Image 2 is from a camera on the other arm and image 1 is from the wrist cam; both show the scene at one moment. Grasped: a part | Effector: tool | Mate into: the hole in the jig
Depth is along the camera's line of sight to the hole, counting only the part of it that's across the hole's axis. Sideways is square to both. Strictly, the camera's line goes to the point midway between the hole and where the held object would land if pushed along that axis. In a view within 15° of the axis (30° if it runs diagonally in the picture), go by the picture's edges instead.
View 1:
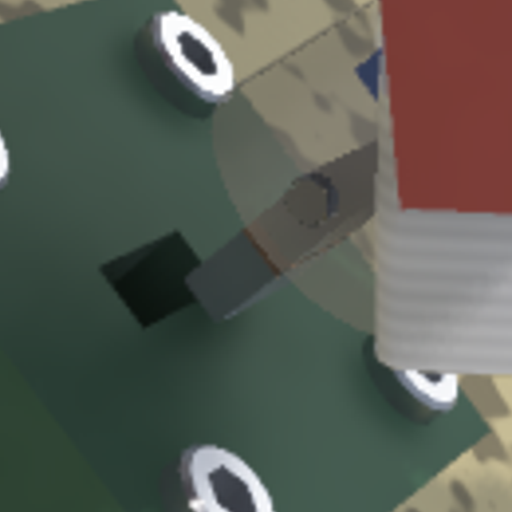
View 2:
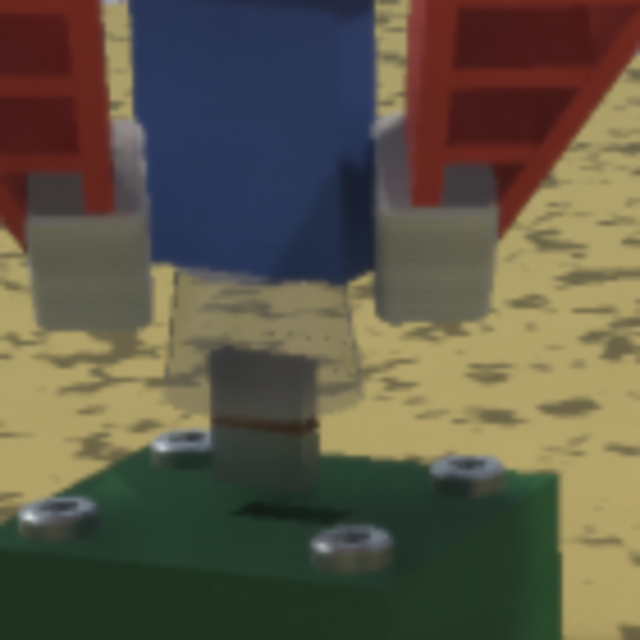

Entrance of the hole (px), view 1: (161, 278)
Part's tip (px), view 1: (234, 284)
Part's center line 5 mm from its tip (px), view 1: (299, 230)
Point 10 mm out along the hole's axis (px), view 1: (297, 164)
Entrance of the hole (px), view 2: (291, 513)
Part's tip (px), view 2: (266, 483)
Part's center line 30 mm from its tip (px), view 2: (254, 87)
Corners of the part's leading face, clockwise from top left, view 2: (212, 482), (229, 472), (320, 485), (303, 495)
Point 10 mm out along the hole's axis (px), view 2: (283, 384)
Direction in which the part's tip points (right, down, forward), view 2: [-0.02, 0.90, 0.44]
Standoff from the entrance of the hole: 1 mm
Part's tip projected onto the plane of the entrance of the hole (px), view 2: (267, 501)
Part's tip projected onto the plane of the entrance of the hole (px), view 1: (215, 299)
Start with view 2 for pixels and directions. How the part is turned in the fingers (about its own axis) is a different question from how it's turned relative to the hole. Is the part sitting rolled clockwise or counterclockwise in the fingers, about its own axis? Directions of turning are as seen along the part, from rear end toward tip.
Clockwise
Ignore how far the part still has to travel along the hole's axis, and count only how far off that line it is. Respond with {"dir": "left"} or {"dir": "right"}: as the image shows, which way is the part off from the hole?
{"dir": "left"}
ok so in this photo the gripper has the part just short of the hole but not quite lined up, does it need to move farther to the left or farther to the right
farther to the right
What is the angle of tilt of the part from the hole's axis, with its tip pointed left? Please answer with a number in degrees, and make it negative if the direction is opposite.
1.8
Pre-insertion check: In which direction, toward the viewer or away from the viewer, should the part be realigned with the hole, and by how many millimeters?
Toward the viewer, 4 mm
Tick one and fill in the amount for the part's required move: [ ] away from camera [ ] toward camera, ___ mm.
Toward camera, 4 mm
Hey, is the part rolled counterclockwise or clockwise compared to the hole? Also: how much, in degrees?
Clockwise, 0.4°
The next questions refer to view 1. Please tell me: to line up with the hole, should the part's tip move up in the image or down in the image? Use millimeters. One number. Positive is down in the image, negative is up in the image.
-3
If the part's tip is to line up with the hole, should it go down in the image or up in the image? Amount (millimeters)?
Up, 3 mm
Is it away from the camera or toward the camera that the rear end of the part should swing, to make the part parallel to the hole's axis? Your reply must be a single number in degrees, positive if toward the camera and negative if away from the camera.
-2.1
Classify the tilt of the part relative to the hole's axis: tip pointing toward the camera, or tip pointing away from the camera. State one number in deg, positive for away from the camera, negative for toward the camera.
2.1
